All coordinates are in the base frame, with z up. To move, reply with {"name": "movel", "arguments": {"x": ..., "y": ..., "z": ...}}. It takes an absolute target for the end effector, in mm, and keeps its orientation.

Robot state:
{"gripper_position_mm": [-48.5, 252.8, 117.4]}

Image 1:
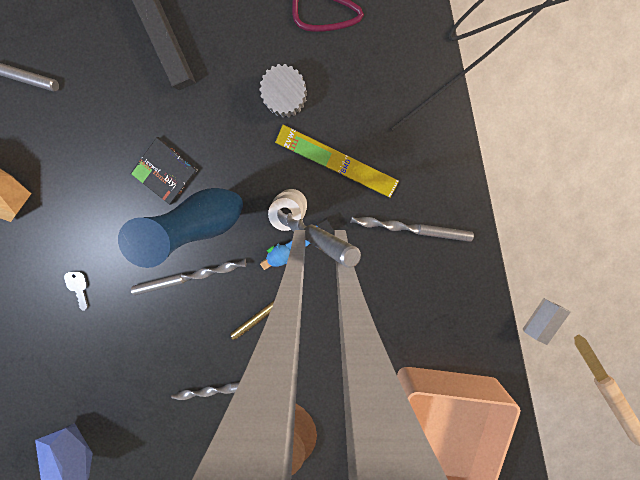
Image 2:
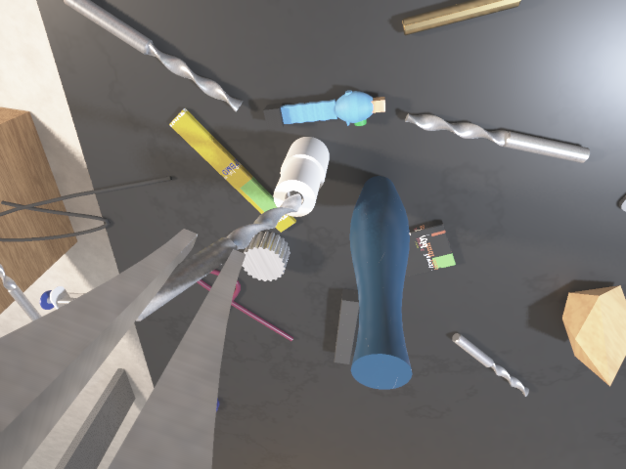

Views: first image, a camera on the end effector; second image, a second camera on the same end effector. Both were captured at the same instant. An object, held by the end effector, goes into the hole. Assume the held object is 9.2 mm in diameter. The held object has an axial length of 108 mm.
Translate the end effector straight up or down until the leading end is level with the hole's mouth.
{"name": "movel", "arguments": {"x": -48.5, "y": 252.8, "z": 116.3}}
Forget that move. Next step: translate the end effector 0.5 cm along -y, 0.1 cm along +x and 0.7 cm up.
{"name": "movel", "arguments": {"x": -47.5, "y": 247.8, "z": 124.4}}
